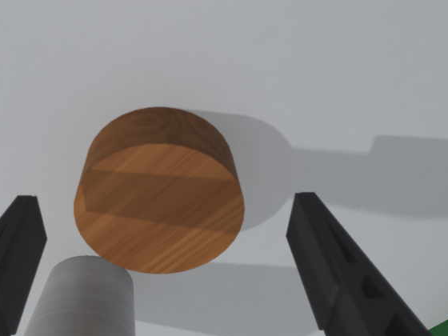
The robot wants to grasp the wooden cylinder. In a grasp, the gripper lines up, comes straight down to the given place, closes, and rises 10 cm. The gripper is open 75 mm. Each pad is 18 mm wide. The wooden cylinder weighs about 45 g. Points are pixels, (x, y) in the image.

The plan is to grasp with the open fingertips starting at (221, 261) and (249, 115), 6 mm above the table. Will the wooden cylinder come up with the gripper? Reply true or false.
false
